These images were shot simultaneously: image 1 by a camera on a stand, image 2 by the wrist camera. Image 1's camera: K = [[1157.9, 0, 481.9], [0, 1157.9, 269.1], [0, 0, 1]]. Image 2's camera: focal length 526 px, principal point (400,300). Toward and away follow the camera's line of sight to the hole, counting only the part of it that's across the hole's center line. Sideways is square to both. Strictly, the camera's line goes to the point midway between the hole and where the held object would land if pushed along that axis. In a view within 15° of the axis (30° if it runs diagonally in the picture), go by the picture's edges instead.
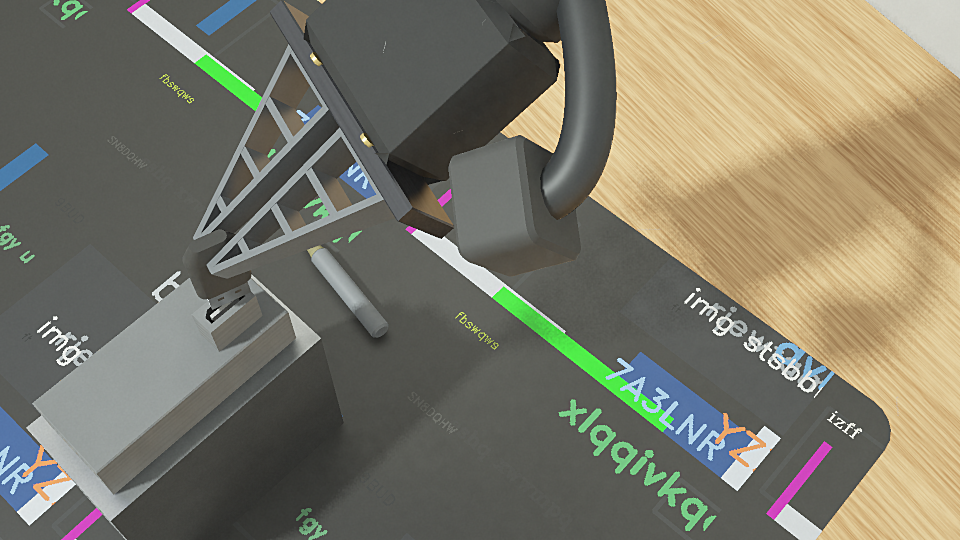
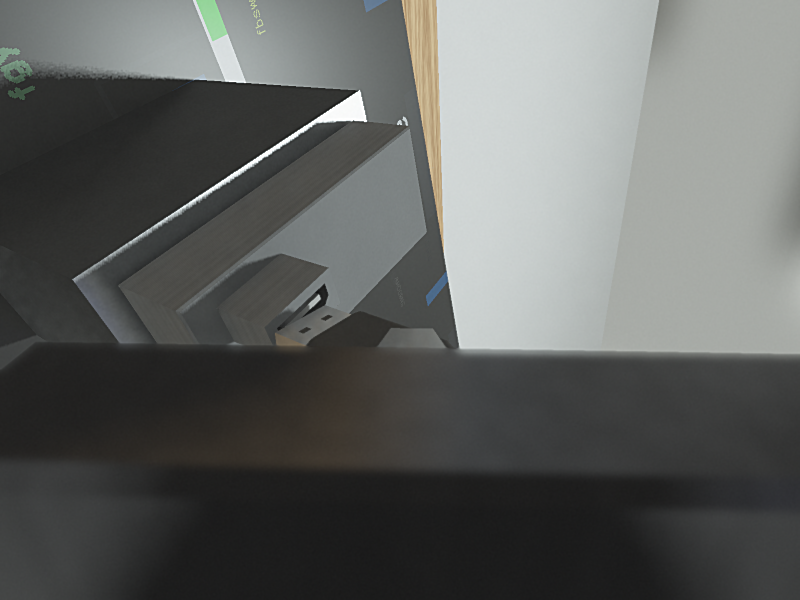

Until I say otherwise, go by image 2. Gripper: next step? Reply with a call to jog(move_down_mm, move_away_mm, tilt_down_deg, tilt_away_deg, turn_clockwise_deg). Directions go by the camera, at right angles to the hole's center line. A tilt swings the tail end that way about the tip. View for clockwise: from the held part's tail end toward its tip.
jog(-2.8, 1.5, 0, 0, -17)
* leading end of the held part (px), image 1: (229,296)
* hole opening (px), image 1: (223,305)
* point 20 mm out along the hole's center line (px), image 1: (211,275)
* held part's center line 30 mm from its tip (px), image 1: (211,249)
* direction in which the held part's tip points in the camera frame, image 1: [0.00, 0.51, 0.86]
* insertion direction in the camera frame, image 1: [0.00, 0.51, 0.86]
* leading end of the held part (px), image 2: (301,327)
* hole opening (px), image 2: (305,314)
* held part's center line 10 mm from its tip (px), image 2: (338,342)
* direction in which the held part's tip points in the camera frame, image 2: [-0.82, -0.26, 0.51]
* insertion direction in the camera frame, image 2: [-0.82, -0.26, 0.51]
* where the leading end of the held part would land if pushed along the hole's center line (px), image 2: (295,325)
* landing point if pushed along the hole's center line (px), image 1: (230,298)

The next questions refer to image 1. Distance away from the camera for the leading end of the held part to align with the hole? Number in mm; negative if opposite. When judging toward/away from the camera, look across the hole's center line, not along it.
-1.5

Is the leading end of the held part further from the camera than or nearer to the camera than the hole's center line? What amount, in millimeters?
further, 1.5 mm
